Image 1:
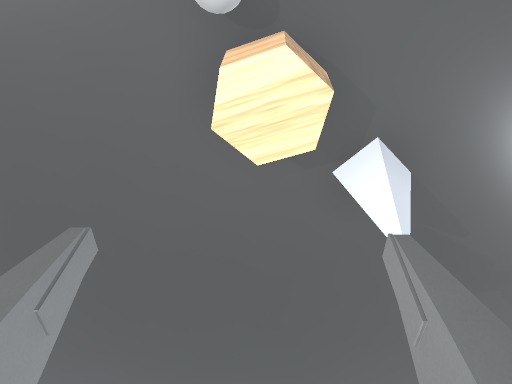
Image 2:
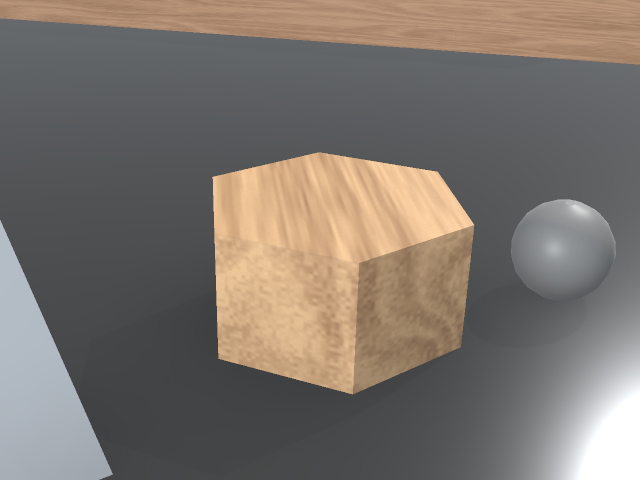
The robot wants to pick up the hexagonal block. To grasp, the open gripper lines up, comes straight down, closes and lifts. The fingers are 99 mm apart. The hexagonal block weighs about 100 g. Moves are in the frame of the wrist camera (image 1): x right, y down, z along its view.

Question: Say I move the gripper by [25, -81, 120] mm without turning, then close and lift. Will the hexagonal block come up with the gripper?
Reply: Yes.

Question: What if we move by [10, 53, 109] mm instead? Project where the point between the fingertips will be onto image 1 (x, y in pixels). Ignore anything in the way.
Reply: [262, 302]

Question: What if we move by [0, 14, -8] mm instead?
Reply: [236, 287]

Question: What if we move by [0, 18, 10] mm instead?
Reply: [239, 288]

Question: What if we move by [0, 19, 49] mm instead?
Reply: [243, 267]
